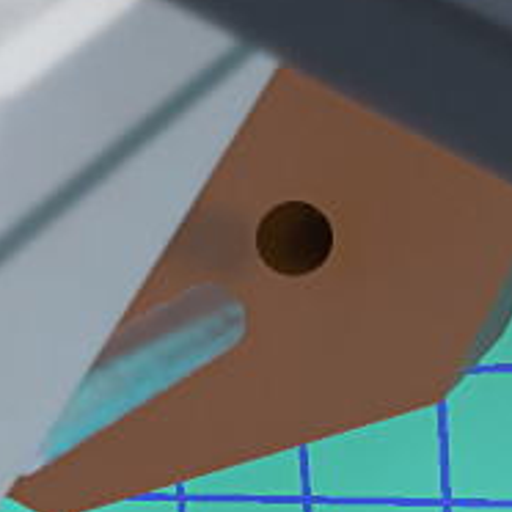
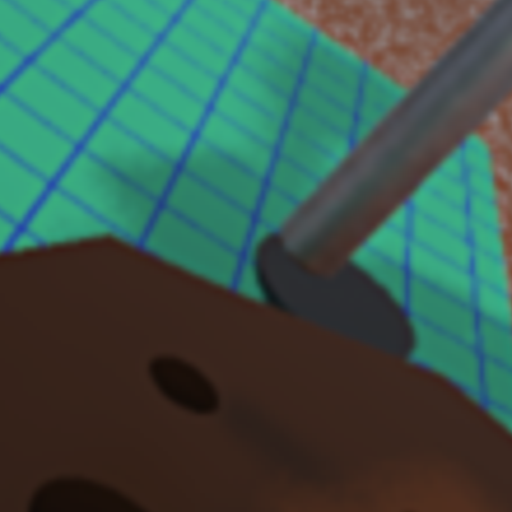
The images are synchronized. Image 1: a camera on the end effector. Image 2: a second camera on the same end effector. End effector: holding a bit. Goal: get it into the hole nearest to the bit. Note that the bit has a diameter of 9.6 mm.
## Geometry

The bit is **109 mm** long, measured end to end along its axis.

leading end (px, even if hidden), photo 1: (214, 315)
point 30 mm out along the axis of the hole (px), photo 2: (300, 224)
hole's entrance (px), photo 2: (184, 384)
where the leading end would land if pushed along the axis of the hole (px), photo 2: (211, 377)
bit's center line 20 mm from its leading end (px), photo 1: (137, 361)
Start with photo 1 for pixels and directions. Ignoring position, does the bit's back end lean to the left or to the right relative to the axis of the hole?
left
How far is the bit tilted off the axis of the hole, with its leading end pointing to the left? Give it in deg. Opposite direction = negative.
-7.0
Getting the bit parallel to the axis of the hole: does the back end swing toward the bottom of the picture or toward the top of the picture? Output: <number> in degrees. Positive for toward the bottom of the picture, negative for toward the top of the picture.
-4.7
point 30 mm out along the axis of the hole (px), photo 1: (219, 284)
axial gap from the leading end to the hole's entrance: 24.0 mm
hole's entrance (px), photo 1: (293, 239)
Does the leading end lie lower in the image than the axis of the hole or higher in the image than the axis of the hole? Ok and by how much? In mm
5.9 mm lower
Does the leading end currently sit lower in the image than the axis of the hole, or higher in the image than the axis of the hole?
lower
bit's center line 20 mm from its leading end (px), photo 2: (402, 150)
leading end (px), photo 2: (301, 254)
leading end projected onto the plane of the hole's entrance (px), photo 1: (273, 277)
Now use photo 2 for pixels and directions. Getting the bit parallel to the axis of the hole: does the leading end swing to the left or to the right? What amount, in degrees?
7.3 degrees right
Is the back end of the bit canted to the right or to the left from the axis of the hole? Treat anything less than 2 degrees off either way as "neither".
right
